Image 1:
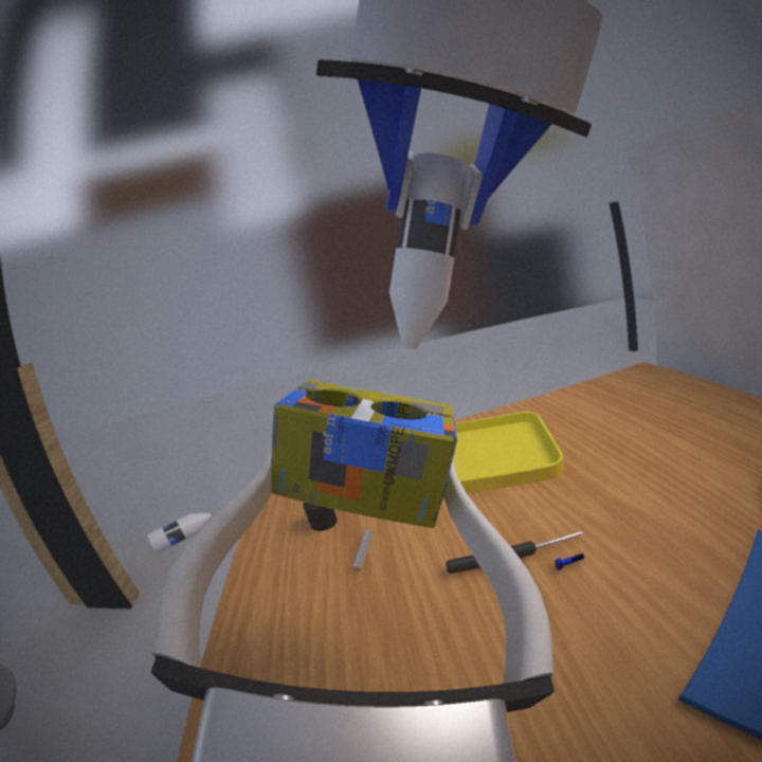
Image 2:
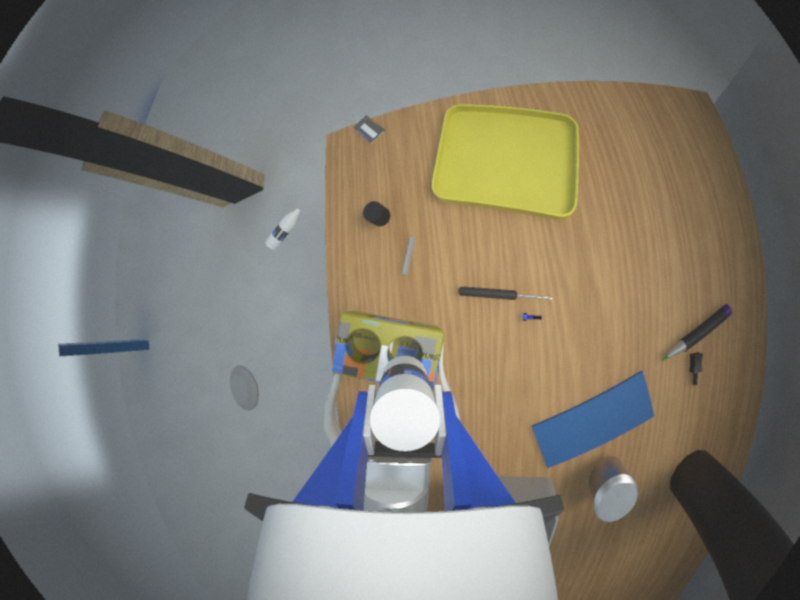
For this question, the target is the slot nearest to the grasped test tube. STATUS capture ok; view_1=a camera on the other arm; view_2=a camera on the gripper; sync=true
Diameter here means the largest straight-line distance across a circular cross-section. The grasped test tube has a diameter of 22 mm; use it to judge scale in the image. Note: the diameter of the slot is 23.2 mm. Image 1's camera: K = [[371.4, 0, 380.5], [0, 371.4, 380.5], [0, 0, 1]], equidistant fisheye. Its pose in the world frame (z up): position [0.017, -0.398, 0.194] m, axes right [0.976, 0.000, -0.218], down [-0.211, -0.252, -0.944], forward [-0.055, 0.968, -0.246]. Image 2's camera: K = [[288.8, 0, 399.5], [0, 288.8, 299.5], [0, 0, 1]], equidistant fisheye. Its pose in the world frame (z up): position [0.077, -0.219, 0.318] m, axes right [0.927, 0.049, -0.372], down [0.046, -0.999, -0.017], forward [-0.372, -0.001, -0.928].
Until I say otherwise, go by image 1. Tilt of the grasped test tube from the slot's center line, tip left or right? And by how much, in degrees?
0°
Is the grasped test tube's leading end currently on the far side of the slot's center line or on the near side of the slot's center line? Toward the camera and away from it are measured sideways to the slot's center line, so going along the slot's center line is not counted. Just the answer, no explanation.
near side
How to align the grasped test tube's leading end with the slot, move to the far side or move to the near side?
far side
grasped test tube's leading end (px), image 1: [409, 347]
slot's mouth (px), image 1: [398, 408]
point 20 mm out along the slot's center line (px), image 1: [407, 361]
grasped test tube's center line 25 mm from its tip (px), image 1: [420, 283]
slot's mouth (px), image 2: [404, 354]
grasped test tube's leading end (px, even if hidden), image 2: [404, 368]
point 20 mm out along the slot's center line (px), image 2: [404, 361]
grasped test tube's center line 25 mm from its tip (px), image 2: [404, 380]
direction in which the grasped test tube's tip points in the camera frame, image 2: [0.01, 0.00, 1.00]
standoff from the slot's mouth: 25.8 mm
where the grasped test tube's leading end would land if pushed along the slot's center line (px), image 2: [404, 358]
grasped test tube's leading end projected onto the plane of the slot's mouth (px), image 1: [399, 410]
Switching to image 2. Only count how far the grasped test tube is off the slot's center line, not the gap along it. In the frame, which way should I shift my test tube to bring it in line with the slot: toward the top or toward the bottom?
top
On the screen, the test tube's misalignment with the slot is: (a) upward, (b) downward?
(b) downward
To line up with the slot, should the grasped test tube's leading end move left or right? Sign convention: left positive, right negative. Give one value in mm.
-0.2
